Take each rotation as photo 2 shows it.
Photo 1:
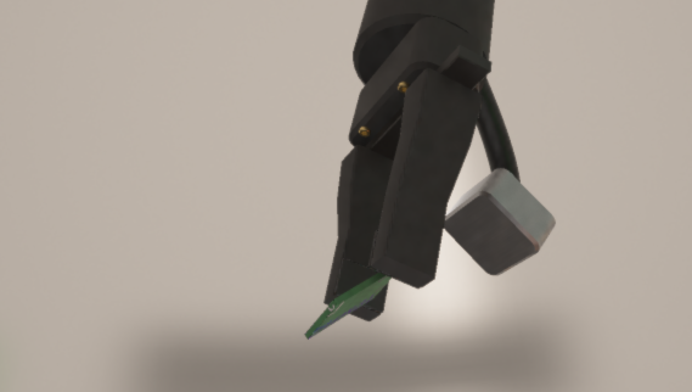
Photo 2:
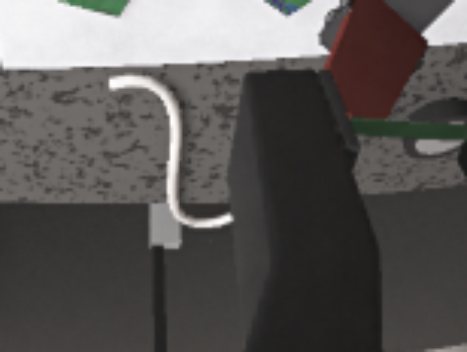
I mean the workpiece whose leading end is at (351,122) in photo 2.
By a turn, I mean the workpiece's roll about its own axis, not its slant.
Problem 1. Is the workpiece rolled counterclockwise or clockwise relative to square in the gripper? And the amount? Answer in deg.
Clockwise, 8°
